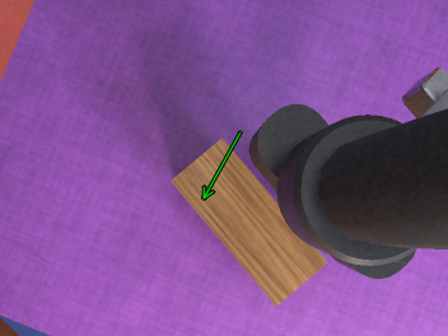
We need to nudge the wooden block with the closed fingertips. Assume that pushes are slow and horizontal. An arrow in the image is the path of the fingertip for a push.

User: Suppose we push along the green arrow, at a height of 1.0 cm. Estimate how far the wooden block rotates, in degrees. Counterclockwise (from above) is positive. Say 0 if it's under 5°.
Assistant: 36
